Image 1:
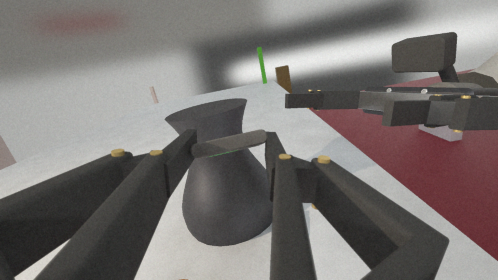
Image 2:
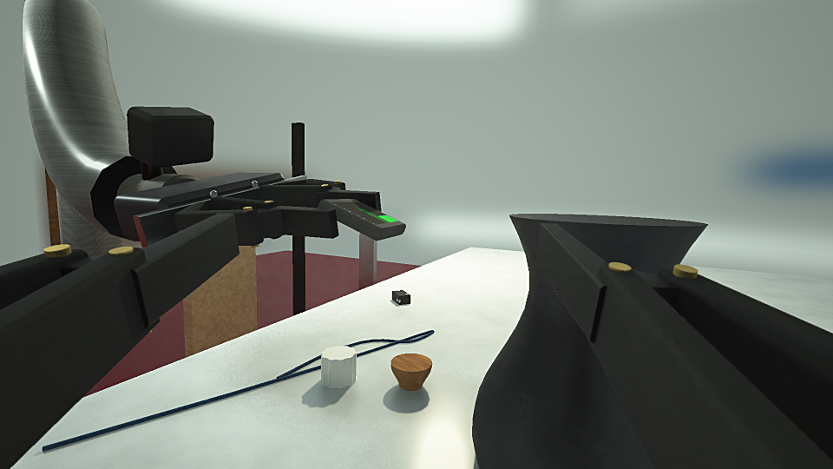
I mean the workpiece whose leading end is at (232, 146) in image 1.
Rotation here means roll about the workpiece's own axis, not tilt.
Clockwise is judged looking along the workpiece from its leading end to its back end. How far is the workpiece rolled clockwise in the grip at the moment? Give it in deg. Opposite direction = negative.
15

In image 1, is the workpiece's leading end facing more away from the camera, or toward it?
Away

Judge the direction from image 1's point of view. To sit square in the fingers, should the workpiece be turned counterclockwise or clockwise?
Clockwise
